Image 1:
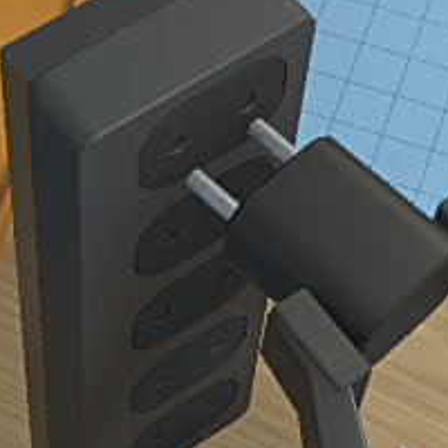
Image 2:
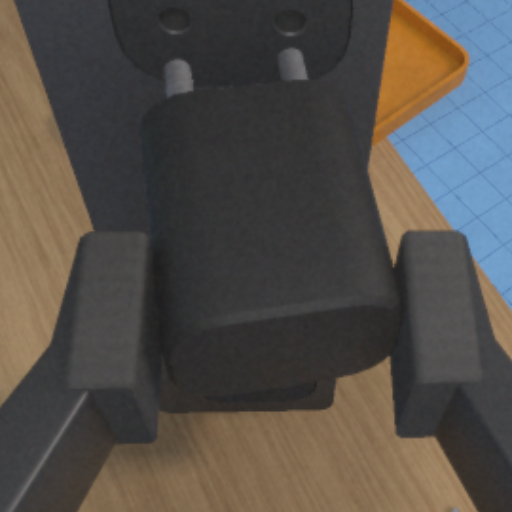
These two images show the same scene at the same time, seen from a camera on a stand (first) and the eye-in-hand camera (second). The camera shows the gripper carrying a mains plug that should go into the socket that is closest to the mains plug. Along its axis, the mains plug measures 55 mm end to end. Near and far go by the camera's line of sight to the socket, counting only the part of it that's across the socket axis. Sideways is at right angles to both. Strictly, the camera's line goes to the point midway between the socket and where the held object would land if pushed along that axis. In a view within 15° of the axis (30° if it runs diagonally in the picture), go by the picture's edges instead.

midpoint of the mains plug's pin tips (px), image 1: [222, 150]
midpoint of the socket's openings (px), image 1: [212, 124]
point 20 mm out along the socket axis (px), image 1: [269, 190]
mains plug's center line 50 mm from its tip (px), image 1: [395, 298]
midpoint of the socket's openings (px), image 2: [232, 22]
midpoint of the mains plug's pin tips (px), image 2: [233, 61]
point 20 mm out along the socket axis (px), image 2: [230, 115]
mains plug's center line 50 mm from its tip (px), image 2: [281, 323]
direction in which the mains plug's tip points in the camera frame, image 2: [-0.20, -0.84, 0.50]
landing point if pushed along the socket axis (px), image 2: [234, 44]
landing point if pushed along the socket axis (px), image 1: [211, 137]
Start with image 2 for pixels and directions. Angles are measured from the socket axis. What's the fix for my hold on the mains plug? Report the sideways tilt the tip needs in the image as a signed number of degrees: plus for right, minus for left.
9°
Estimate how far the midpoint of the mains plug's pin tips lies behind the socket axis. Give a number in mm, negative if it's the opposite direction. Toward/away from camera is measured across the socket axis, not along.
5.0
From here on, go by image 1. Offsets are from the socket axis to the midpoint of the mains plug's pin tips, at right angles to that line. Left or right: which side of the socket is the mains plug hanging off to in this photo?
left
